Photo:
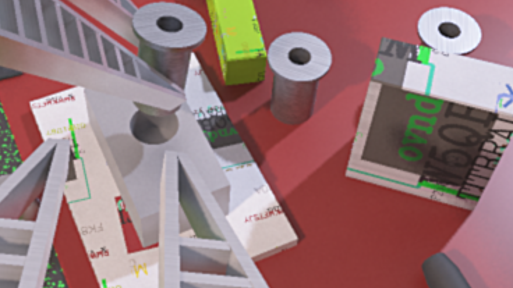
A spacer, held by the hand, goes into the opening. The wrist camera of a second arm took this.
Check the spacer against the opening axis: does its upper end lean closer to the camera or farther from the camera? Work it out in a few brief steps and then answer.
Tip at (156, 98)
30 mm back along its center line: (169, 25)
If it were straight, that would be at (153, 37)
The difference has a component of 13.7 px farther from the camera
At about 2.5 px/mm, that's 13.7 / 2.5 = 5.5 mm
Its upper end leans asin(5.5 / 30) = 11° that way, so its tip points closer to the camera
Answer: farther

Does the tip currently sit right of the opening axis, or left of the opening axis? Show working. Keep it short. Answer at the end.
Tip at (156, 98), opening at (154, 124)
Gap along the axis ≈ 16.3 mm
Pushed straight in, it lands at (158, 127)
Its miss has a component of 4.1 px right
Scale that way ≈ 2.95 px/mm
Offset = 4.1 / 2.95 = 1.4 mm
Answer: right

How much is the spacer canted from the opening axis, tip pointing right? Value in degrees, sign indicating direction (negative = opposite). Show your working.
Tip at (156, 98)
30 mm back along its center line: (169, 25)
If it were straight, that would be at (153, 37)
The difference has a component of 17.0 px right
At about 3.35 px/mm, that's 17.0 / 3.35 = 5.1 mm
Its upper end leans asin(5.1 / 30) = 10° that way, so its tip points left
Answer: -10

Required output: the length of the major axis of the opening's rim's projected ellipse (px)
49

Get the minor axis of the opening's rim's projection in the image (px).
40

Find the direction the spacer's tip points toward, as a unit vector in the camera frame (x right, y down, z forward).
[-0.16, 0.76, 0.63]

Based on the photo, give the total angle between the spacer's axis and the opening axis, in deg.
14
